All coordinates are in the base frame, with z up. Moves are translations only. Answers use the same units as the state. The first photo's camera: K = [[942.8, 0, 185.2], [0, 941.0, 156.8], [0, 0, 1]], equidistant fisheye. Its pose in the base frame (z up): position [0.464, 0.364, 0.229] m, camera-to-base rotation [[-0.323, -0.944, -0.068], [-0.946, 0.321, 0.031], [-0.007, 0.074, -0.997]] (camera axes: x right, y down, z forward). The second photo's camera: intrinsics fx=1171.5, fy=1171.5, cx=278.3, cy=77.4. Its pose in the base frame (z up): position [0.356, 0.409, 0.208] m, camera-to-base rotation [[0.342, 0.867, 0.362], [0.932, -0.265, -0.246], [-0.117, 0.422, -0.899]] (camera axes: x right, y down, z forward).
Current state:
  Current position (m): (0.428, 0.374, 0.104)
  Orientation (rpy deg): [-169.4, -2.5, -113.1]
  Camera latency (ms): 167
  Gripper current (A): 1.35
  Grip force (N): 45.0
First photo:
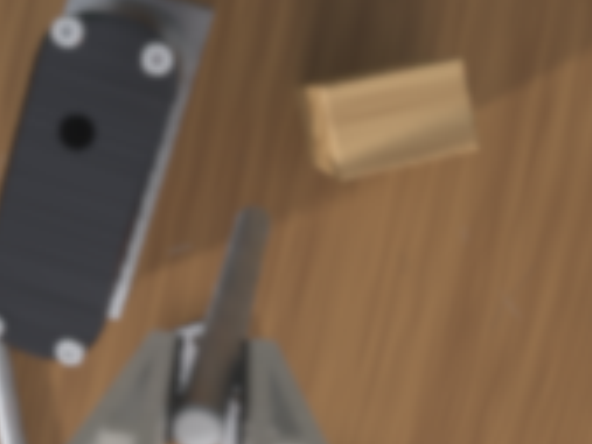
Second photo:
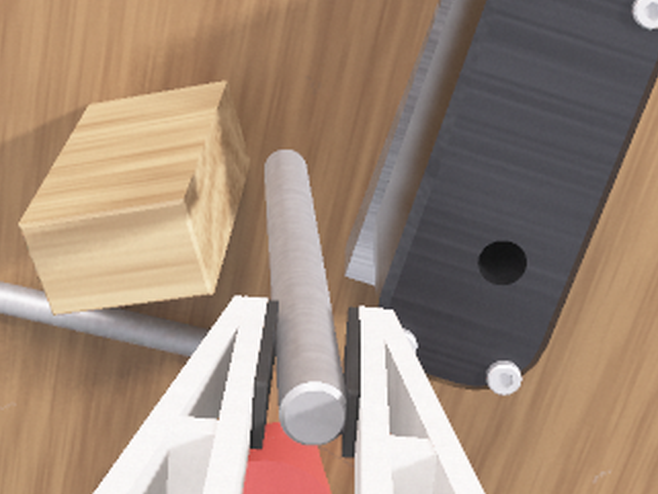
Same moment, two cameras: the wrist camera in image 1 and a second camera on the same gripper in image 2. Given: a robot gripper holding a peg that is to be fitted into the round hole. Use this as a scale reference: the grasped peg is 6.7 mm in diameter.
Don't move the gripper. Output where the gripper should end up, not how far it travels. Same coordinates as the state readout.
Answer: (0.428, 0.374, 0.104)
